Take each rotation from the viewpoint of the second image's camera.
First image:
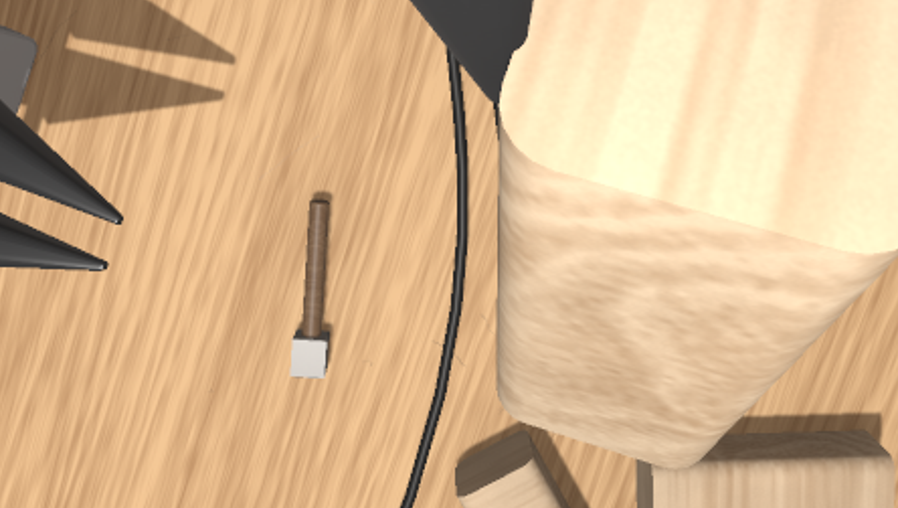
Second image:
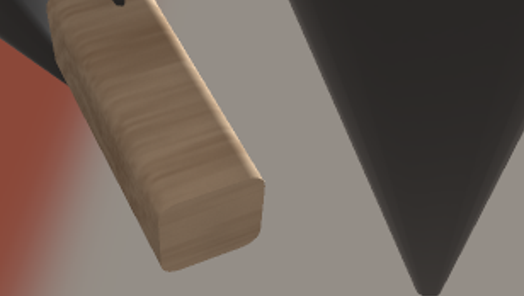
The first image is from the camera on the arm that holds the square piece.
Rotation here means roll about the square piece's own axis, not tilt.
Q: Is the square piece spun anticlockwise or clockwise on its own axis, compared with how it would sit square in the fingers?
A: anticlockwise

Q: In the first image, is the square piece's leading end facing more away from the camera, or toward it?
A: away
